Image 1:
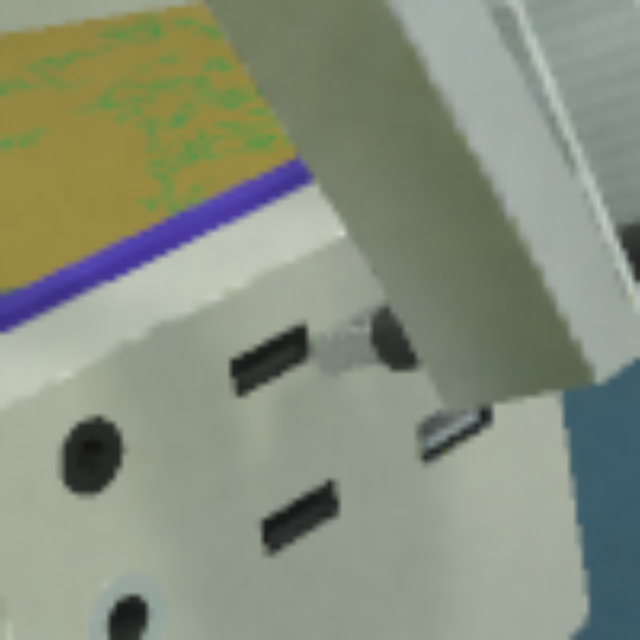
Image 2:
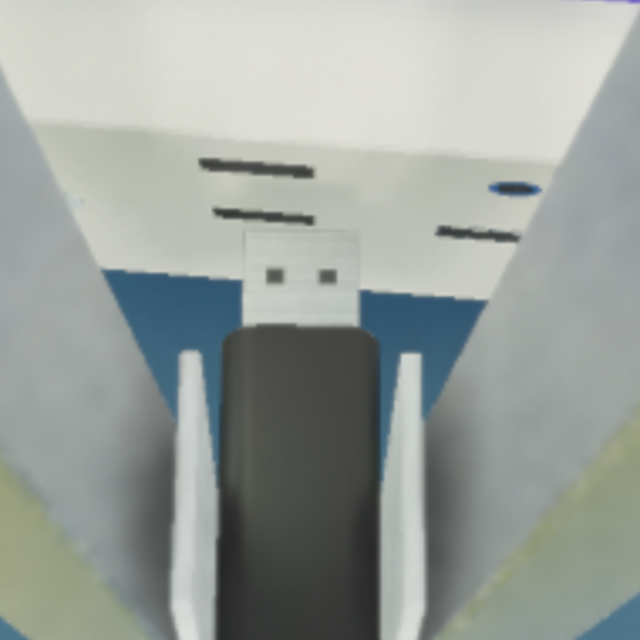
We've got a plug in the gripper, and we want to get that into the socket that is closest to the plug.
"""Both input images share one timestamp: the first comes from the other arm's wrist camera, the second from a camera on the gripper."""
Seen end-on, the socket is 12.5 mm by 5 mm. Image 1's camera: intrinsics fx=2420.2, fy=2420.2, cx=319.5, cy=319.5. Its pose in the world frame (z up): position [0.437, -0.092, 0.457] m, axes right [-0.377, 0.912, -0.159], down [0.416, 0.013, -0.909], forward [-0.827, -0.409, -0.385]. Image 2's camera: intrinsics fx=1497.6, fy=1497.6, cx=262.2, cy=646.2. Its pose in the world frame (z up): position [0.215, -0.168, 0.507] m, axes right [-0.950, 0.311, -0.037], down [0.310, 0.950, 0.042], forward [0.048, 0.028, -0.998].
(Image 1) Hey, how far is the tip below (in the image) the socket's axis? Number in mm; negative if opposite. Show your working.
Tip at (347,340), socket at (271,359)
Gap along the axis ≈ 7.5 mm
Pushed straight in, it lands at (302,328)
Its miss has a component of 37.8 px up in the image
Scale that way ≈ 8.53 px/mm
Offset = 37.8 / 8.53 = 4.4 mm
Answer: -4.4

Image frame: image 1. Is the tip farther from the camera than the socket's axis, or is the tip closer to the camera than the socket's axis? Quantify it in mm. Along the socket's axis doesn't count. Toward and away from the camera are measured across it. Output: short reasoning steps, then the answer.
Image 1: tip at (347,340), socket at (271,359)
Image 2: tip at (301,240), socket at (257,168)
Let g be the gap along the axis, d the offset away from image 1's camera, and s the offset downward in image 1
s ≈ -4.4 mm
In image 1 it looks 7.8 mm out along the axis: 0.7 g + 0.71 d + 0.01 s = 7.8
In image 2 it looks 5.4 mm across the axis (right is positive): 0.87 d - 0.5 s = 5.4
Solving: g = 7.5 mm, d = 3.7 mm
Answer: 3.7 mm farther

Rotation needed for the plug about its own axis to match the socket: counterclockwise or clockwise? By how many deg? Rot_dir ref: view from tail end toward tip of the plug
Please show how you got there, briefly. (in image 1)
Across its tip, its midline runs from (339,322) to (354,358)
Matched to the socket, that would run from (339,322) to (354,358)
So it's rolled about 0°
Answer: 0°

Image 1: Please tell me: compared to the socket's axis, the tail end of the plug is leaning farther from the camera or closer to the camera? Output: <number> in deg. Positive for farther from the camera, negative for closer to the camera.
-7
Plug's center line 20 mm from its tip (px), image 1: (467,311)
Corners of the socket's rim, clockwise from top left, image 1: (228,361), (306,320), (312,358), (236,399)
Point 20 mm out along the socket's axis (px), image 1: (393,393)
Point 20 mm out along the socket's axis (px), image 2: (240,356)
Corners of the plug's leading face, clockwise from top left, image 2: (244,227), (359,228), (357,252), (245,251)
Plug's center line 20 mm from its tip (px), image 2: (299,412)
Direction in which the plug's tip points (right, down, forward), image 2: [0.02, -0.96, 0.29]
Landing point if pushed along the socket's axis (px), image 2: (308,168)
